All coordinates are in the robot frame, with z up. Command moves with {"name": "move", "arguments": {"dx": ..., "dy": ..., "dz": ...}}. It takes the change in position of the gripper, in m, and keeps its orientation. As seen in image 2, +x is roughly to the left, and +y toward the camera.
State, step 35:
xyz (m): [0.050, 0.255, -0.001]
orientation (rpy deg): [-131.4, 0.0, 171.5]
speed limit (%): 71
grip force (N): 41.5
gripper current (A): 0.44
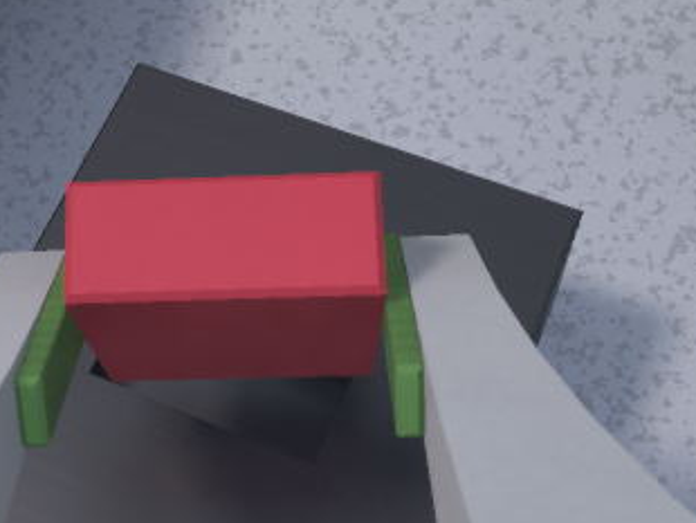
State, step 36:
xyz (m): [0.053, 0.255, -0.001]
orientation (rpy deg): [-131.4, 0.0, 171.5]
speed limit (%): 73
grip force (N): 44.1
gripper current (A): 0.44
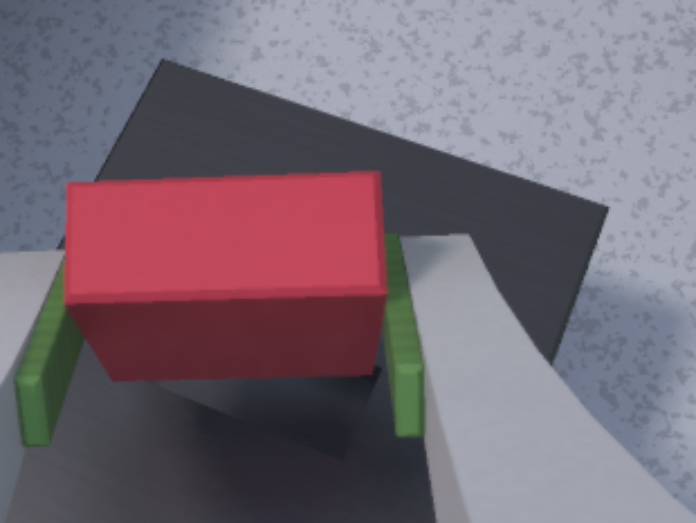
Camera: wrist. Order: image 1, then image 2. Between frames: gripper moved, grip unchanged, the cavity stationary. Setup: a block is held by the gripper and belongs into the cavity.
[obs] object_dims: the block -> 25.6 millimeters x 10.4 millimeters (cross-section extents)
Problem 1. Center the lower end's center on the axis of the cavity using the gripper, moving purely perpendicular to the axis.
{"name": "move", "arguments": {"dx": 0.000, "dy": 0.000, "dz": 0.000}}
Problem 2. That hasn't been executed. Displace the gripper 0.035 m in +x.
{"name": "move", "arguments": {"dx": 0.035, "dy": 0.000, "dz": 0.000}}
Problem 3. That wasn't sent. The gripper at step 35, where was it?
[0.050, 0.255, -0.001]
